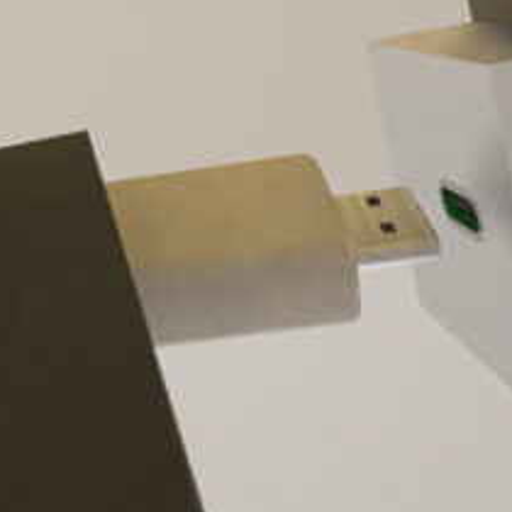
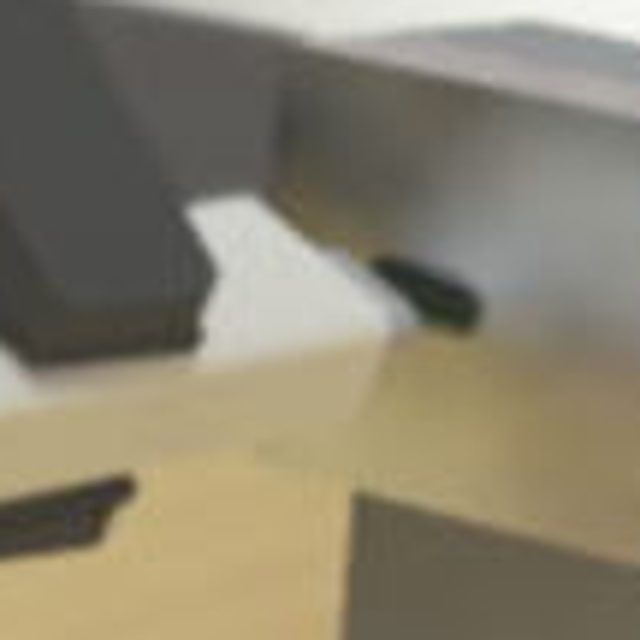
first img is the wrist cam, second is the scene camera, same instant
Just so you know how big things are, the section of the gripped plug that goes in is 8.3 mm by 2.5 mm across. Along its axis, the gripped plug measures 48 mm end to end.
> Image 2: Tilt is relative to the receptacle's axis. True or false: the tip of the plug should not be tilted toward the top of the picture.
True
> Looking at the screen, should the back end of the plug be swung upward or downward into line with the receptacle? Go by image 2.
upward
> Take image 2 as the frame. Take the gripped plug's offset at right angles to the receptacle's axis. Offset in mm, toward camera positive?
-1.2 mm
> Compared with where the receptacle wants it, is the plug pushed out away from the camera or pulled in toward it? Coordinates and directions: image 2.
Pushed out
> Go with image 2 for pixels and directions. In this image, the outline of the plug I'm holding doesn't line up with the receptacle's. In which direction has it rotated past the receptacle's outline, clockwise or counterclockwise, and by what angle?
Clockwise, 23°.
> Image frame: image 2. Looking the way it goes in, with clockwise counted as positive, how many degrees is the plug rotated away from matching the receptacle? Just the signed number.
+23
